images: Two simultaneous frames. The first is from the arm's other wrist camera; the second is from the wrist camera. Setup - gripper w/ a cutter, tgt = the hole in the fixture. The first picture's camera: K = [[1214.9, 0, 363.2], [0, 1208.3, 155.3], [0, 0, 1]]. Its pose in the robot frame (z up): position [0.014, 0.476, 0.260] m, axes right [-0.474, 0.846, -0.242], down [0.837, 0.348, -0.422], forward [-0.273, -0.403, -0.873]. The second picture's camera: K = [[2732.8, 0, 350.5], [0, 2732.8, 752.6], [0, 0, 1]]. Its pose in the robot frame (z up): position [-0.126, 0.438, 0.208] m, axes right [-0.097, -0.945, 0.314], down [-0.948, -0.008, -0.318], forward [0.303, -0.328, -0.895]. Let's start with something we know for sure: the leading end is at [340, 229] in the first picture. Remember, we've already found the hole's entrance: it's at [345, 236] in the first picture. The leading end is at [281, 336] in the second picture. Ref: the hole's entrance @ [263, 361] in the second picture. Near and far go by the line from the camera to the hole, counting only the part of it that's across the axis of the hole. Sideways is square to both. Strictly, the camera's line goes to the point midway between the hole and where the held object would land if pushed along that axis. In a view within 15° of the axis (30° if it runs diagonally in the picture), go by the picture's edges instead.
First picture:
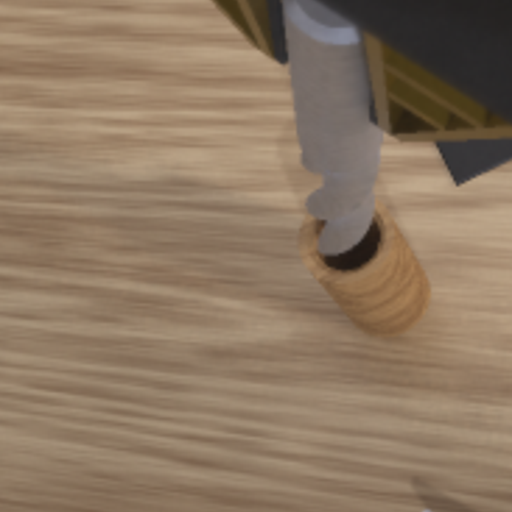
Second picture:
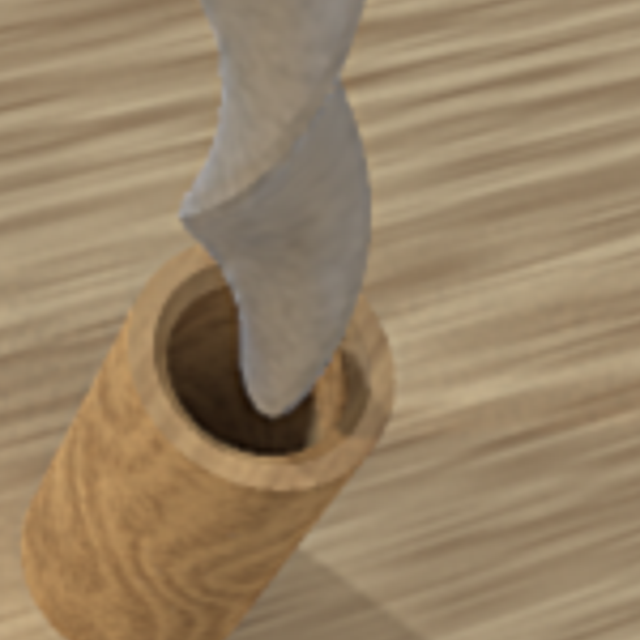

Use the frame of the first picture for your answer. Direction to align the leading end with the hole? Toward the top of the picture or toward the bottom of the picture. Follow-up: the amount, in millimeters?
0 mm

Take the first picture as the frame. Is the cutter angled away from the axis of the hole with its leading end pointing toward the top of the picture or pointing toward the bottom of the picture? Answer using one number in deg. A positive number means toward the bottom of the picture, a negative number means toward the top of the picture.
-10

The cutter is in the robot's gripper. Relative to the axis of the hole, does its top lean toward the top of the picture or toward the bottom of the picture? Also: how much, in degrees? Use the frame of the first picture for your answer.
Down, 10°

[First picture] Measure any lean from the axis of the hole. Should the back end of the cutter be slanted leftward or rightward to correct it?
It should be slanted leftward.
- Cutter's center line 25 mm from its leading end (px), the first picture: [340, 200]
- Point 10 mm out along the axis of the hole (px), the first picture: [332, 217]
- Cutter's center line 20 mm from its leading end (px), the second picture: [273, 189]
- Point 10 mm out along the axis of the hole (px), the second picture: [304, 297]
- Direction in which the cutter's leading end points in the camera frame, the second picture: [0.00, 0.33, 0.94]
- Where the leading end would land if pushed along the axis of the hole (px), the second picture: [265, 361]
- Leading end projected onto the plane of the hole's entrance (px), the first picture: [345, 236]

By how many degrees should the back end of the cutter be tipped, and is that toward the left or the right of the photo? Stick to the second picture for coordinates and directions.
16°, toward the right.
